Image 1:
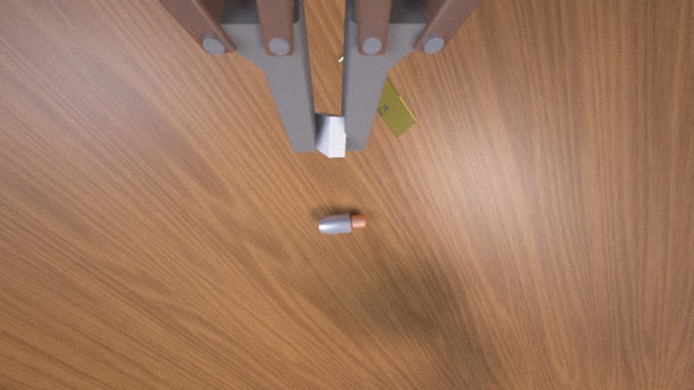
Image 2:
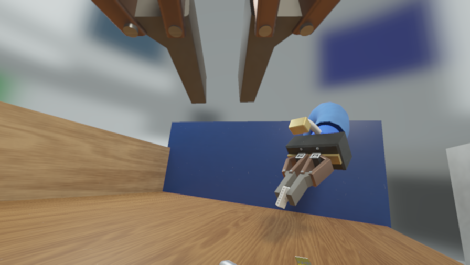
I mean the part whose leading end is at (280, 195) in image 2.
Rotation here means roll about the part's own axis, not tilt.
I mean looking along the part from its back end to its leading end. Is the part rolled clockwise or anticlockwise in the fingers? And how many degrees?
Anticlockwise, 17°

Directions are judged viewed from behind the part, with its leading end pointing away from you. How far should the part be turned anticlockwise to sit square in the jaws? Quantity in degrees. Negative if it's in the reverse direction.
-17

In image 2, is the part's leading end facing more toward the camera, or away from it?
Toward

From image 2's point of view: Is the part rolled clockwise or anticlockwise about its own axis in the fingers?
Clockwise
